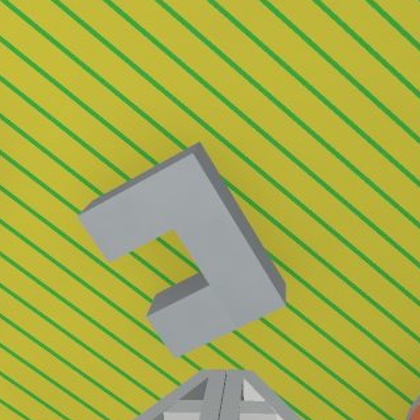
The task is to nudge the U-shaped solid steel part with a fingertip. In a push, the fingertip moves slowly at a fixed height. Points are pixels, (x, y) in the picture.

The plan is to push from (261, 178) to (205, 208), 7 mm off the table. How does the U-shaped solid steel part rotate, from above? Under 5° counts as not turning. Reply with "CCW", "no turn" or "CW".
CCW
